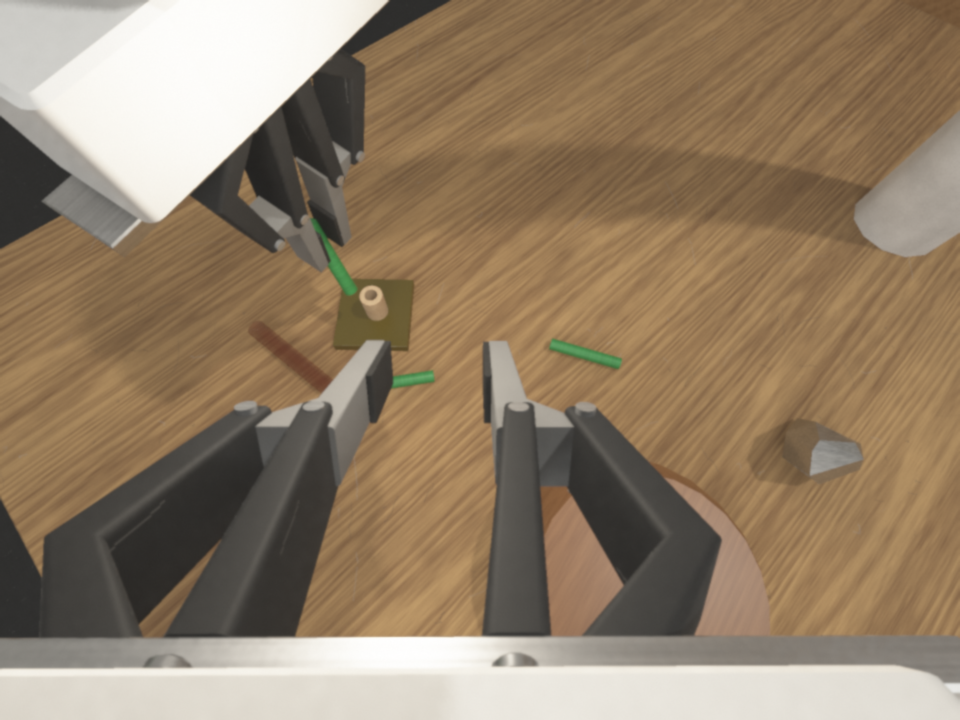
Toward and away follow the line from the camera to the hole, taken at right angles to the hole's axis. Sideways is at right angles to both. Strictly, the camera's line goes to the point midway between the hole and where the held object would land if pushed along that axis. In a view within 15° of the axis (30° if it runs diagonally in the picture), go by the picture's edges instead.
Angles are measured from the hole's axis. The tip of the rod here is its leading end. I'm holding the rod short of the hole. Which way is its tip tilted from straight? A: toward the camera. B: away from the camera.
A
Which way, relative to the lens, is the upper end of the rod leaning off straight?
Away from the lens
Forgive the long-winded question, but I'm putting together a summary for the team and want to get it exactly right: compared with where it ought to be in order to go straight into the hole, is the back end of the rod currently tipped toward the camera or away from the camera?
Away
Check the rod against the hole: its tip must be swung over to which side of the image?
Left
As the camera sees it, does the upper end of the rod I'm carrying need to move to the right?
Yes
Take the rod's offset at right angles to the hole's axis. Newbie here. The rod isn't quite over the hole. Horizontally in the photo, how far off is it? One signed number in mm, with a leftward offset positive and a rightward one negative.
+10 mm
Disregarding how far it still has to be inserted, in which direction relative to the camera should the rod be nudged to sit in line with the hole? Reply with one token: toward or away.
away
